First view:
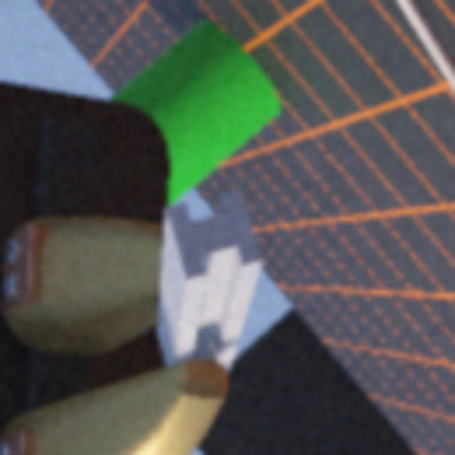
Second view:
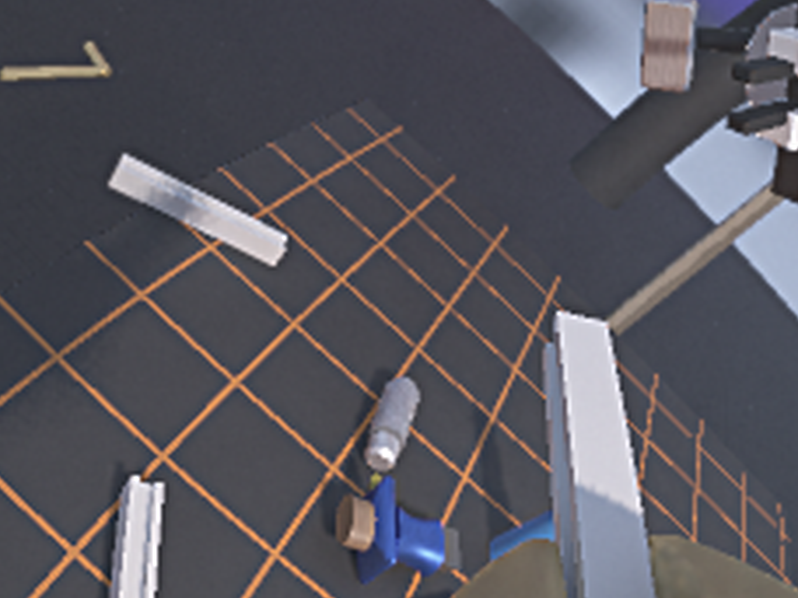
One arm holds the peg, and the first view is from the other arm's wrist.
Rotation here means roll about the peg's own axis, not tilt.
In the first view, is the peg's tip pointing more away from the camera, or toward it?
toward

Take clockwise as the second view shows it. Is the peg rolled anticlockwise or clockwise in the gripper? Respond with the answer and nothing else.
clockwise

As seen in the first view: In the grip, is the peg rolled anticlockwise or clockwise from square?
anticlockwise
